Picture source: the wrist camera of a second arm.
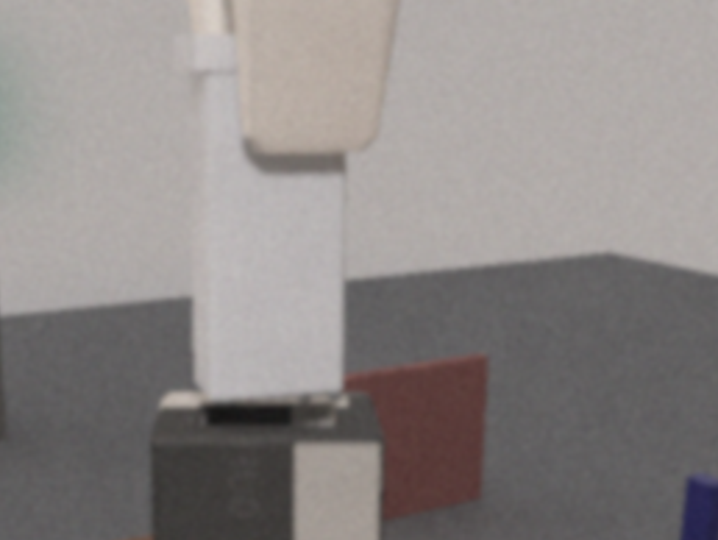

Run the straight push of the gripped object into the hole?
Not yet. Twist the gripped object 16 degrees clockwise, as seen from its back end. Then guide it straight in.
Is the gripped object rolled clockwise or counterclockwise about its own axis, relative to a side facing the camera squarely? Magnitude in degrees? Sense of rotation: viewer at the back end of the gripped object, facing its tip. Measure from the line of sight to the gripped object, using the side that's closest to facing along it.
counterclockwise, 16 degrees
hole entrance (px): [267, 413]
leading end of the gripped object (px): [267, 388]
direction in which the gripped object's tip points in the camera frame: [-0.02, 0.96, 0.29]
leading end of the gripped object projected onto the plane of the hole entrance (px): [267, 413]
